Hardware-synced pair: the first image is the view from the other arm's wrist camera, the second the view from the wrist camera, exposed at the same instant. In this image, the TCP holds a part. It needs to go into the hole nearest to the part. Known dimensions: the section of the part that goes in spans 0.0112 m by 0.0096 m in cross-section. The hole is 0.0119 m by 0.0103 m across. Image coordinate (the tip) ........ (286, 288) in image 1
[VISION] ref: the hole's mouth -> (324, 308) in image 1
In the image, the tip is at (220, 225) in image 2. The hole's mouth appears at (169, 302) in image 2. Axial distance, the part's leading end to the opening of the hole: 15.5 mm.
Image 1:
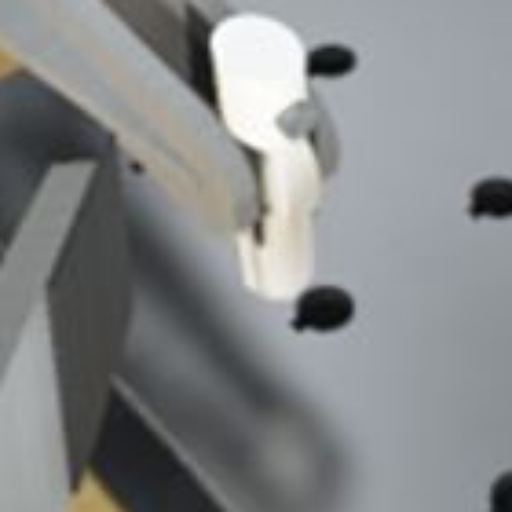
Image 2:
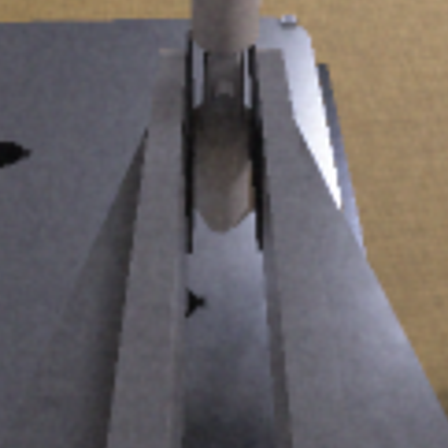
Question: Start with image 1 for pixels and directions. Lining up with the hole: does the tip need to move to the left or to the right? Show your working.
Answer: Tip at (286, 288), hole at (324, 308)
Gap along the axis ≈ 15.5 mm
Pushed straight in, it lands at (291, 349)
Its miss has a component of 36.1 px to the left
Scale that way ≈ 6.05 px/mm
Offset = 36.1 / 6.05 = 6.0 mm
Answer: right
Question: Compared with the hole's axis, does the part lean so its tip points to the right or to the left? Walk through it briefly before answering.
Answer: Tip at (286, 288)
50 mm back along its center line: (257, 54)
If it were straight, that would be at (268, 48)
The difference has a component of 11.2 px to the left
At about 7.42 px/mm, that's 11.2 / 7.42 = 1.5 mm
Its back end leans asin(1.5 / 50) = 2° that way, so its tip points to the right
Answer: right
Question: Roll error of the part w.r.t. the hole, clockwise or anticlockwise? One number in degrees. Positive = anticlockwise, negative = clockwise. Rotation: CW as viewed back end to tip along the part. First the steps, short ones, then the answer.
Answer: Across its tip, its midline runs from (273, 296) to (299, 280)
Matched to the hole, that would run from (273, 296) to (299, 279)
So it's rolled about 1° clockwise
Answer: -1
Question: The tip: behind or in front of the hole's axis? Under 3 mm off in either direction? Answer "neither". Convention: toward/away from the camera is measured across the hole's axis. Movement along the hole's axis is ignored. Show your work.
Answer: Image 1: tip at (286, 288), hole at (324, 308)
Image 2: tip at (220, 225), hole at (169, 302)
Let g be the gap along the axis, d the offset away from image 1's camera, and s the offset to the right in image 1
s ≈ -6.0 mm
In image 1 it looks 3.5 mm out along the axis: 0.64 g + 0.77 d + 0.01 s = 3.5
In image 2 it looks 13.0 mm out along the axis: 0.73 g - 0.53 d + 0.44 s = 13.0
Solving: g = 15.5 mm, d = -8.2 mm
Answer: in front
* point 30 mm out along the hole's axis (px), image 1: (318, 184)
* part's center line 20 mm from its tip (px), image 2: (222, 129)
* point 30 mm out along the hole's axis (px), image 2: (160, 169)
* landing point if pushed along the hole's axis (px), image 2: (221, 290)
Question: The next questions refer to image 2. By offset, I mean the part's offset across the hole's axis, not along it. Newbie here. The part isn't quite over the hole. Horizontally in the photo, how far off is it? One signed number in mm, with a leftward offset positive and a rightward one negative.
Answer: -9.7 mm
